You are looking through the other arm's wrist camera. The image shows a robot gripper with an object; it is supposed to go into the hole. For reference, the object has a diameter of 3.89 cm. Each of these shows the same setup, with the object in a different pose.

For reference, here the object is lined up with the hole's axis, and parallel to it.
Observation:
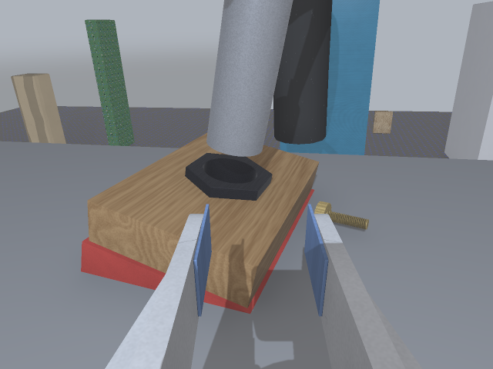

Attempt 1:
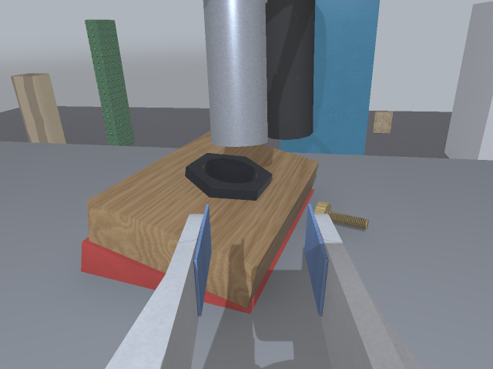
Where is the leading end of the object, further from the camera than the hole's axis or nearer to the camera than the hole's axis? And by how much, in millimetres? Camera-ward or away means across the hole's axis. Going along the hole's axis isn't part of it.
2.5 mm further

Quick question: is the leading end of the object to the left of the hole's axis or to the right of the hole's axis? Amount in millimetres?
3.2 mm right
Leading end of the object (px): (239, 142)
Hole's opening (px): (230, 170)

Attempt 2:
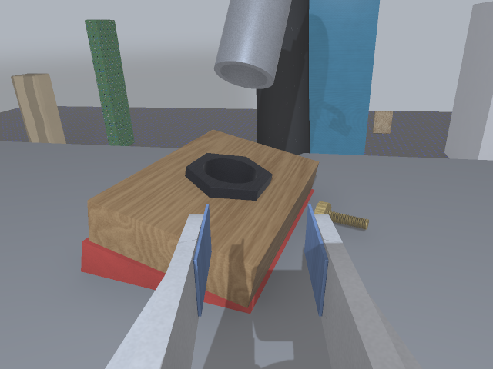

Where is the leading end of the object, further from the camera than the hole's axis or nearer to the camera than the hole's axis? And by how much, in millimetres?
2.5 mm further

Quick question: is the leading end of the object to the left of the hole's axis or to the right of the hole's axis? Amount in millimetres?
1.3 mm left
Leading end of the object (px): (243, 75)
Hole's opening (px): (230, 170)

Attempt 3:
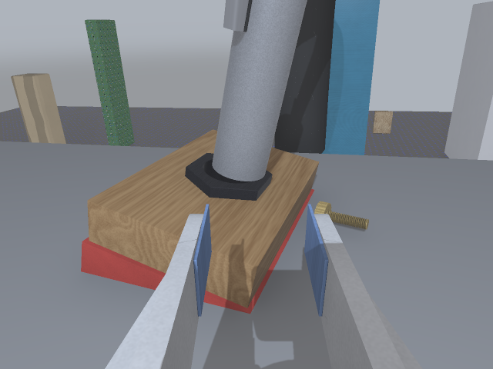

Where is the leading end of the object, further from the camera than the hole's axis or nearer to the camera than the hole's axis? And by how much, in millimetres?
4.0 mm further

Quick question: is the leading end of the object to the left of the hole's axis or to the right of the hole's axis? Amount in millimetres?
5.7 mm right
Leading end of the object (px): (238, 168)
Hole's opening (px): (230, 170)

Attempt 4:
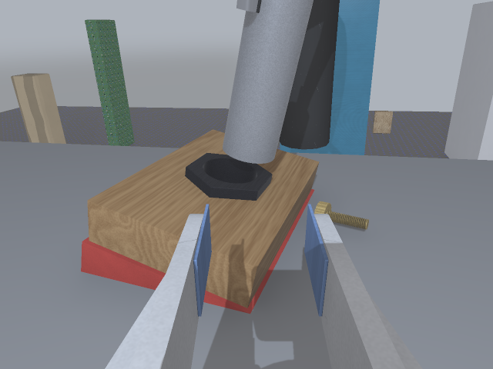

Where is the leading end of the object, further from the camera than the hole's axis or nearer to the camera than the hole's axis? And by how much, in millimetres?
13.3 mm further

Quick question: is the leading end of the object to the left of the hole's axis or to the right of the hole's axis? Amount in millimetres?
10.7 mm right
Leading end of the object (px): (248, 151)
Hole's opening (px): (230, 170)

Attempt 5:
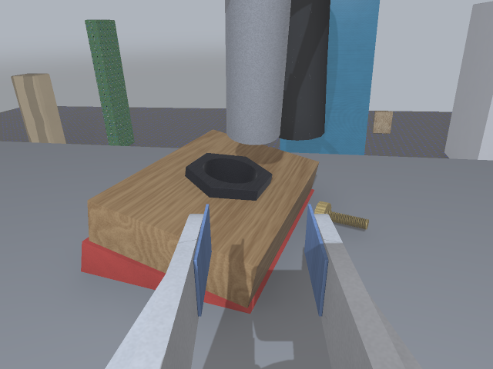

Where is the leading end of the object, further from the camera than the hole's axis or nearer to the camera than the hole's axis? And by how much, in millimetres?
18.2 mm further

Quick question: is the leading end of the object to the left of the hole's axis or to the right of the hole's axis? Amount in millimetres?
11.4 mm right
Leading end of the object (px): (253, 131)
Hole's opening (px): (230, 170)

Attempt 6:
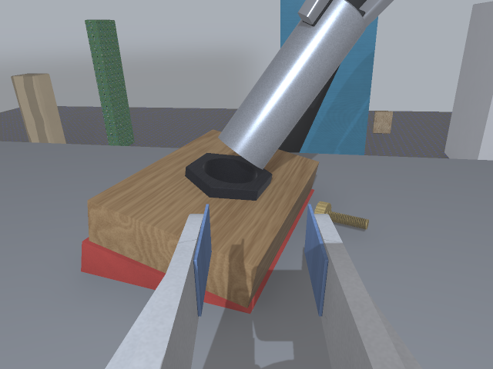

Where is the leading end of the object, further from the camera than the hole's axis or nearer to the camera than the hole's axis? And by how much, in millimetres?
3.6 mm further

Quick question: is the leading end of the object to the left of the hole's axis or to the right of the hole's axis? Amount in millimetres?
5.1 mm right
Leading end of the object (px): (240, 153)
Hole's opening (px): (230, 170)

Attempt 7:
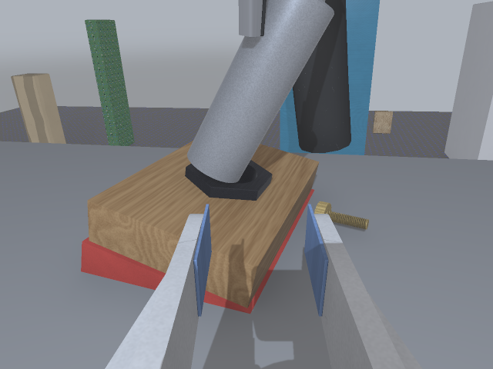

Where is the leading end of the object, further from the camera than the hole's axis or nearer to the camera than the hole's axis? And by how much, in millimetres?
11.9 mm nearer

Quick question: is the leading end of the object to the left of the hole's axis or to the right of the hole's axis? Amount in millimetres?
11.7 mm left
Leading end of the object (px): (213, 165)
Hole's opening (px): (230, 170)
